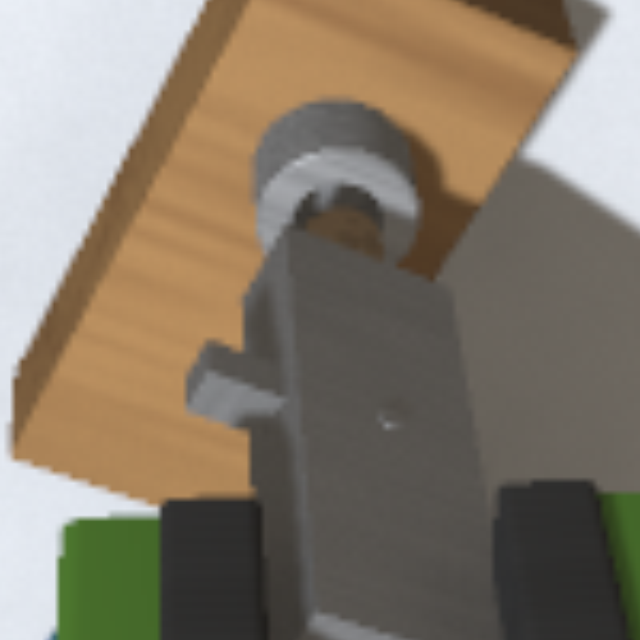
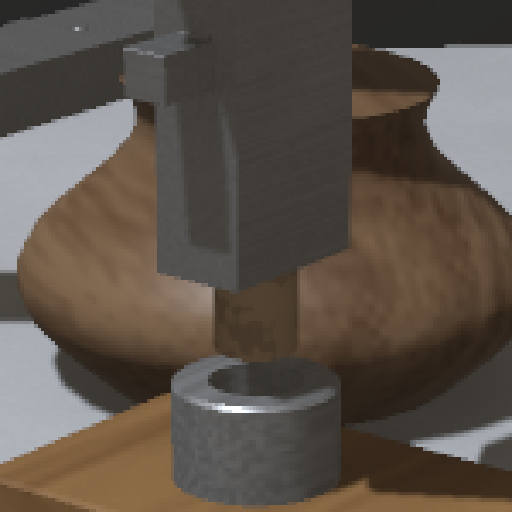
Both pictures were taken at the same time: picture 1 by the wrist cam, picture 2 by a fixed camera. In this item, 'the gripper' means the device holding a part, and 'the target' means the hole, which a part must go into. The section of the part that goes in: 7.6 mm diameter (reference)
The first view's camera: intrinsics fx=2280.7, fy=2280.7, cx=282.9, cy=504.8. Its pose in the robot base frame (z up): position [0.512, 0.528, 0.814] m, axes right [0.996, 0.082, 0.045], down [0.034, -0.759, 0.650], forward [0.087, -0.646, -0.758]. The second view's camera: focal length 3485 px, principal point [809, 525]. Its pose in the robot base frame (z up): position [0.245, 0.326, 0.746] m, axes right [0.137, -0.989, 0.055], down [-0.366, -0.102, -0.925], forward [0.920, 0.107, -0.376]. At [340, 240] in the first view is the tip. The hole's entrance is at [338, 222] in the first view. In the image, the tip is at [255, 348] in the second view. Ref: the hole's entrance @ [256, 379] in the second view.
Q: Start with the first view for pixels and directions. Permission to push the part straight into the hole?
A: Yes. It's lined up and straight, so slide it straight in.
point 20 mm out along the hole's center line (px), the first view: [352, 351]
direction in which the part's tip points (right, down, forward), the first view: [-0.04, -0.65, 0.76]
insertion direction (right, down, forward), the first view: [-0.04, -0.65, 0.76]
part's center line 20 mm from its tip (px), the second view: [254, 135]
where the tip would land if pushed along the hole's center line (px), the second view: [256, 379]
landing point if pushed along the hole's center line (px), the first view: [338, 222]
